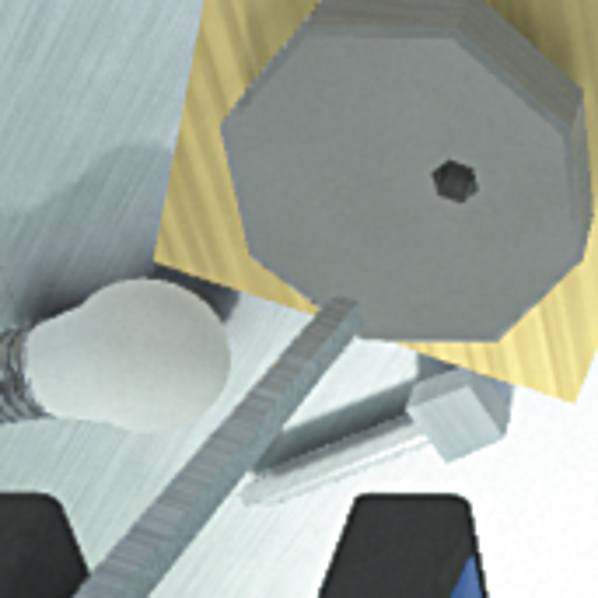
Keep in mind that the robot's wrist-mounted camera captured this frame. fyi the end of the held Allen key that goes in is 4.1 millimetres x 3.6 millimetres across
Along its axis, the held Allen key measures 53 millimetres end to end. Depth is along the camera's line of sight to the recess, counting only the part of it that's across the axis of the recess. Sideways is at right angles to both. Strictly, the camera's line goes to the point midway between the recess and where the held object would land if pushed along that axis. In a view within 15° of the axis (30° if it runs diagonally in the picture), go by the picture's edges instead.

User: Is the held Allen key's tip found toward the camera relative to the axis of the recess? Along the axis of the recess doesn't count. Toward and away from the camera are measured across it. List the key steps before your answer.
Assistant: Tip at (343, 314), recess at (455, 181)
Gap along the axis ≈ 21.3 mm
Pushed straight in, it lands at (393, 208)
Its miss has a component of 50.4 px away from the camera
Scale that way ≈ 8.8 px/mm
Offset = 50.4 / 8.8 = 5.7 mm
Answer: no

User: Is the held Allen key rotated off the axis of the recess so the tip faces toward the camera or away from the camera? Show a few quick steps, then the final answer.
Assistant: Tip at (343, 314)
30 mm back along its center line: (204, 481)
If it were straight, that would be at (249, 515)
The difference has a component of 12.9 px toward the camera
At about 10.3 px/mm, that's 12.9 / 10.3 = 1.3 mm
Its tail end leans asin(1.3 / 30) = 2° that way, so its tip points away from the camera
Answer: away

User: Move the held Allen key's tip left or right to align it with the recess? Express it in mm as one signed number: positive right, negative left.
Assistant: 4.4

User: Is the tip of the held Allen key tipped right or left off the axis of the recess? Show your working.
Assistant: Tip at (343, 314)
30 mm back along its center line: (204, 481)
If it were straight, that would be at (249, 515)
The difference has a component of 54.7 px left
At about 14.39 px/mm, that's 54.7 / 14.39 = 3.8 mm
Its tail end leans asin(3.8 / 30) = 7° that way, so its tip points right
Answer: right
